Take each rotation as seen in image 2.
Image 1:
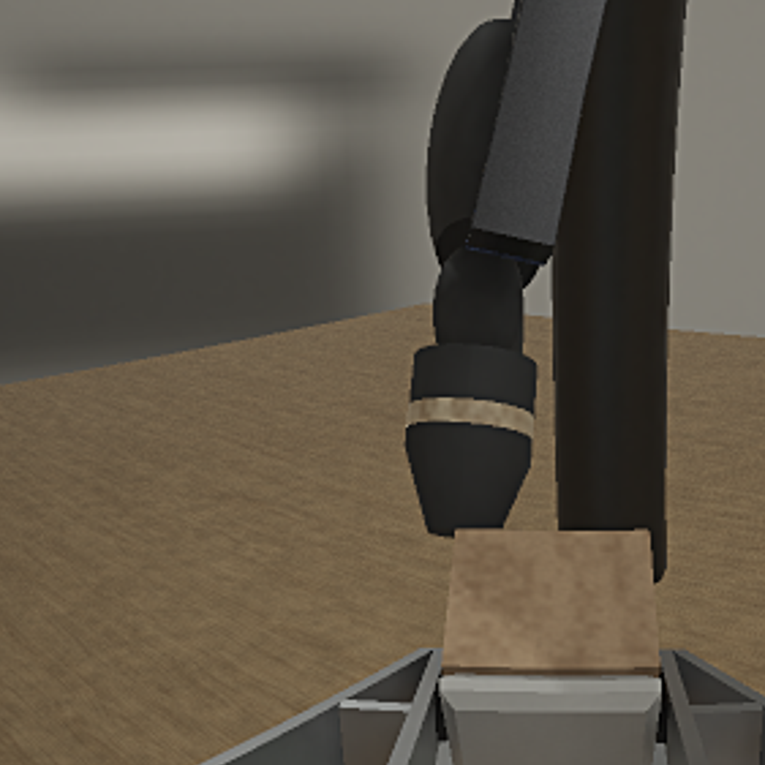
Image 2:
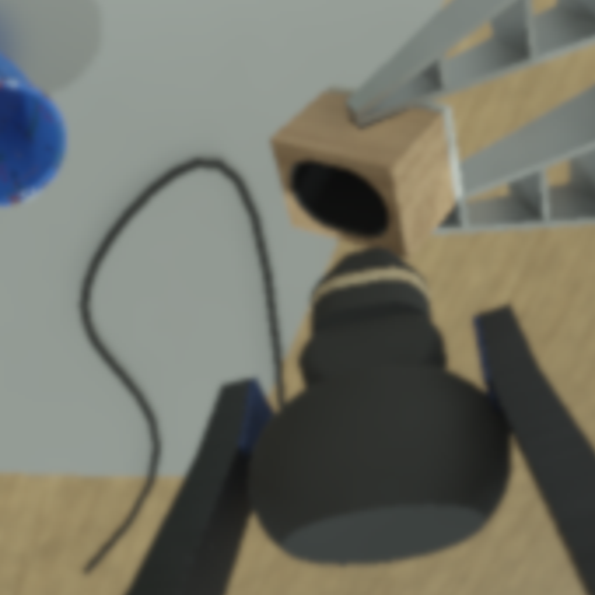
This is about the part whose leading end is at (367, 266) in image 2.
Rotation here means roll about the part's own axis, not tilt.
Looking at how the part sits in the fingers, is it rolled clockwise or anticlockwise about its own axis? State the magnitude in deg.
8 degrees clockwise
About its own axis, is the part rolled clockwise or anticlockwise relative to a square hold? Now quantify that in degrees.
8 degrees clockwise
